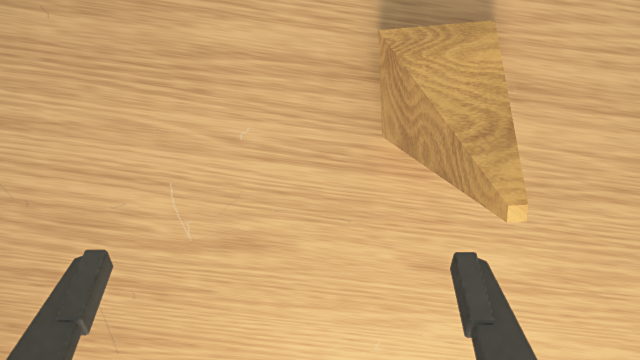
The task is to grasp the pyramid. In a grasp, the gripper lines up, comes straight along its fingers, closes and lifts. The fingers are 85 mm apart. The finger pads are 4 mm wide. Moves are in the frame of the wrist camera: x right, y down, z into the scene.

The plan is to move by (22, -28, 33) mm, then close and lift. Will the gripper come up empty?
Yes.

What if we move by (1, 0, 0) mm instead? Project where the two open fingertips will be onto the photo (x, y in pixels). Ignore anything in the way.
(115, 256) and (455, 258)

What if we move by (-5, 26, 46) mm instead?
(150, 315) and (404, 317)

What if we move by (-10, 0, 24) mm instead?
(110, 245) and (399, 247)
